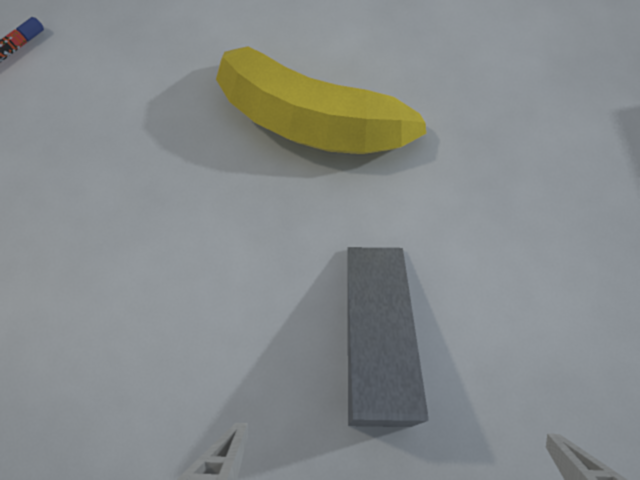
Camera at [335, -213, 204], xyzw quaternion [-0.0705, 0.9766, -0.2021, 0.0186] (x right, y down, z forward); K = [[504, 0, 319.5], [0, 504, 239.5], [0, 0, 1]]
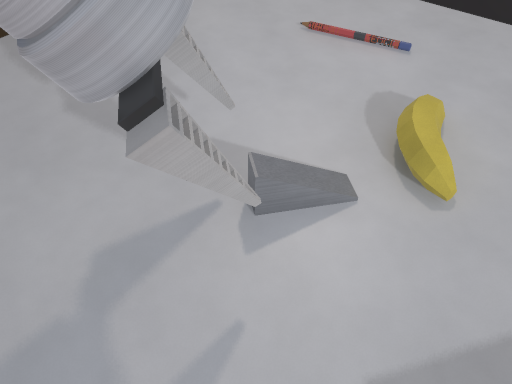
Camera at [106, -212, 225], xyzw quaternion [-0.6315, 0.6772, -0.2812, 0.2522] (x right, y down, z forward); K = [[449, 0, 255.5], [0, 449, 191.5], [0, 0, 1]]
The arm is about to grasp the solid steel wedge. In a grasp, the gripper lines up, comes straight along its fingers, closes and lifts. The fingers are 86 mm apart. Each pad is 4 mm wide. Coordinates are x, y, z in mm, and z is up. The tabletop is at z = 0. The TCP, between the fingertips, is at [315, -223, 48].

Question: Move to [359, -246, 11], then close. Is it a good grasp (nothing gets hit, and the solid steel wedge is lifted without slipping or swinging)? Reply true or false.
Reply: false

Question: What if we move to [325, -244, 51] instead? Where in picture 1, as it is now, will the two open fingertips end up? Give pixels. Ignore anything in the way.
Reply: [226, 348] and [512, 357]

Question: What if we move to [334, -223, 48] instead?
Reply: [185, 420] and [480, 430]

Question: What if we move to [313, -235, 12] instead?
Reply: [273, 399] and [509, 407]
